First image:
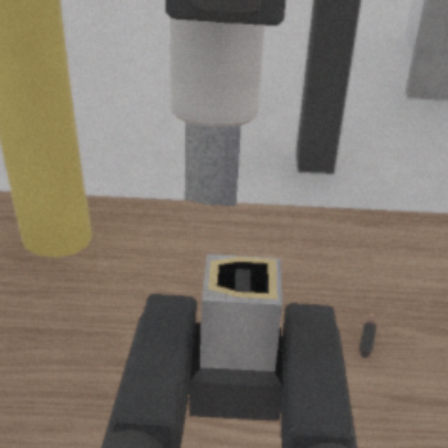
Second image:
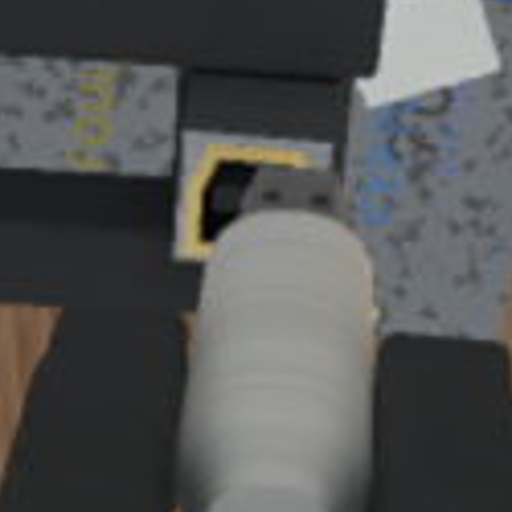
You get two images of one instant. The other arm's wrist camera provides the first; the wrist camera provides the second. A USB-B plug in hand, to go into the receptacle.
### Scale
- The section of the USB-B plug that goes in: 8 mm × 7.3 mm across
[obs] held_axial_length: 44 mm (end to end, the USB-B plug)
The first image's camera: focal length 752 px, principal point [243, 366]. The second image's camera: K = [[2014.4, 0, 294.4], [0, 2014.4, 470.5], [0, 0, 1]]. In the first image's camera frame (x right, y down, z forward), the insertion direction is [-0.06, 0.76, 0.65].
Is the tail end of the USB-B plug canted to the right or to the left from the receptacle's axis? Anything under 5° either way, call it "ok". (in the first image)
ok

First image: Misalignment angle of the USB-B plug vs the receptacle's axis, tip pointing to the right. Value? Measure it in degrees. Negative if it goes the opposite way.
0

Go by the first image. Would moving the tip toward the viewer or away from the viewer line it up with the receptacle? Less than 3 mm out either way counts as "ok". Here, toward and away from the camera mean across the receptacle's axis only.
toward

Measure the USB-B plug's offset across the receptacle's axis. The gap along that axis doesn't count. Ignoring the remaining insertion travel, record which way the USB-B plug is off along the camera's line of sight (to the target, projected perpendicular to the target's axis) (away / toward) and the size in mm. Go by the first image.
Away, 3.6 mm

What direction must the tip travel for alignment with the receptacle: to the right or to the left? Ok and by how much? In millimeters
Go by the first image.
right, 5.2 mm

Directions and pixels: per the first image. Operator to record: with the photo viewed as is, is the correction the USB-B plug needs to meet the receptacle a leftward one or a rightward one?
Rightward
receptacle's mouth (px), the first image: [243, 276]
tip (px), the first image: [211, 192]
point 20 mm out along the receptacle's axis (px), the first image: [251, 149]
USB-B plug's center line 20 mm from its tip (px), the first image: [216, 47]
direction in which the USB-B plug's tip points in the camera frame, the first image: [-0.06, 0.76, 0.65]
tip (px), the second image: [295, 210]
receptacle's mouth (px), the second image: [251, 204]
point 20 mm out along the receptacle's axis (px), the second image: [236, 320]
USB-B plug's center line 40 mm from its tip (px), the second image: [269, 500]
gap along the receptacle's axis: 11.6 mm
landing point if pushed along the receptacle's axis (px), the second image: [300, 149]
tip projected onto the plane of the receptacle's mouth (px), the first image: [209, 261]

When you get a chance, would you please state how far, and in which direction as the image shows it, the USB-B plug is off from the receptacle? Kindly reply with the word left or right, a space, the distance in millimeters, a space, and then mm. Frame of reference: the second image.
right 3.4 mm

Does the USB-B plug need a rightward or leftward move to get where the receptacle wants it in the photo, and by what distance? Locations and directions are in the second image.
Leftward, 3.4 mm
